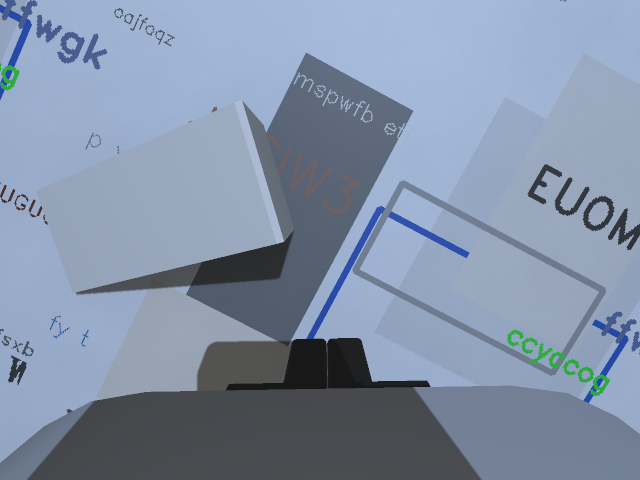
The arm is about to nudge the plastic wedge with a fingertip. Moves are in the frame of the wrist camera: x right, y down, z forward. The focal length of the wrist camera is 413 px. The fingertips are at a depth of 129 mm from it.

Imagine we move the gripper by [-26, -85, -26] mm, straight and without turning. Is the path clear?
No
